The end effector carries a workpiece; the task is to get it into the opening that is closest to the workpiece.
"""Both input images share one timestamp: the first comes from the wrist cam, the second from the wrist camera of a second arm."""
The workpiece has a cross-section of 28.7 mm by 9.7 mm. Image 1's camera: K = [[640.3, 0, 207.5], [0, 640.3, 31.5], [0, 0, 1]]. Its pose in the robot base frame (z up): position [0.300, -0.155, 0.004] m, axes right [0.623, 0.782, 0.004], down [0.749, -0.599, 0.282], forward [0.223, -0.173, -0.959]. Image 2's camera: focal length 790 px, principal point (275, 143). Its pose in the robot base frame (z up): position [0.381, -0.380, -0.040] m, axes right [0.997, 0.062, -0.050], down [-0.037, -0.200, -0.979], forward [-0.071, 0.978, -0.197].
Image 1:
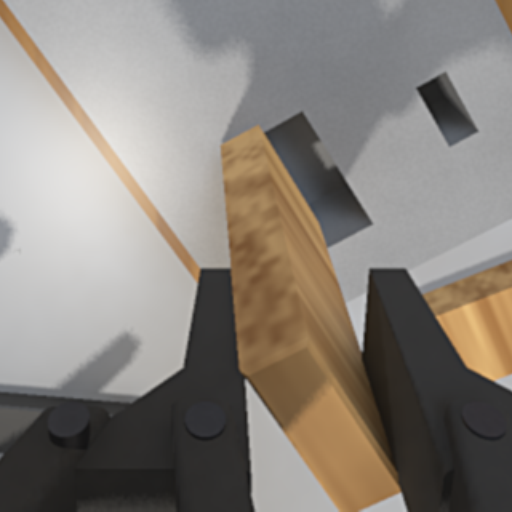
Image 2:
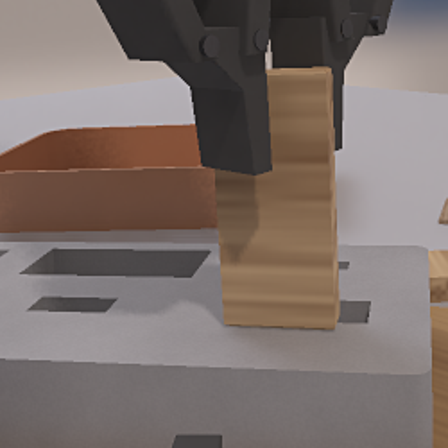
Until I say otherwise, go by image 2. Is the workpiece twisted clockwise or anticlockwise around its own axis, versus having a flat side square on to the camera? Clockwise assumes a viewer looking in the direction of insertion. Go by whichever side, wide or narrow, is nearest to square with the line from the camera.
Clockwise
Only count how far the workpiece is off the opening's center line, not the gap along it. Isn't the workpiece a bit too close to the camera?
Yes
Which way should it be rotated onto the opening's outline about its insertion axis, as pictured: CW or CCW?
CCW
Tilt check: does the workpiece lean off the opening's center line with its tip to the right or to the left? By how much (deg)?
0°
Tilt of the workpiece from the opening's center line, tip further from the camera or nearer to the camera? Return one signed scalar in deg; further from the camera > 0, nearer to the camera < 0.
-1
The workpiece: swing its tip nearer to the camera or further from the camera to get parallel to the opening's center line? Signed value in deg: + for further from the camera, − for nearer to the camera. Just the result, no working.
1
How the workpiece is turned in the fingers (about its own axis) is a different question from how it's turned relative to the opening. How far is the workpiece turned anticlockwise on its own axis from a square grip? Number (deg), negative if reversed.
30
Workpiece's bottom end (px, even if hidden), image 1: (270, 183)
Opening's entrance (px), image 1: (311, 184)
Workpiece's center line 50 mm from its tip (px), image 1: (307, 349)
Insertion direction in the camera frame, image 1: [0.00, -0.28, 0.96]
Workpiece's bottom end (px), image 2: (282, 321)
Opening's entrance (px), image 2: (306, 310)
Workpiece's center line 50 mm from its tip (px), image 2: (273, 130)
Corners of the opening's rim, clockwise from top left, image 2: (250, 298), (371, 301), (367, 323), (239, 320)
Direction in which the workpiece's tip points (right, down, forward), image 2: [0.05, 0.98, 0.18]
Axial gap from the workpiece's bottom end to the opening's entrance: 0 mm
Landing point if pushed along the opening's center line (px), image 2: (282, 322)
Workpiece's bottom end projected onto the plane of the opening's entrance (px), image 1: (270, 183)
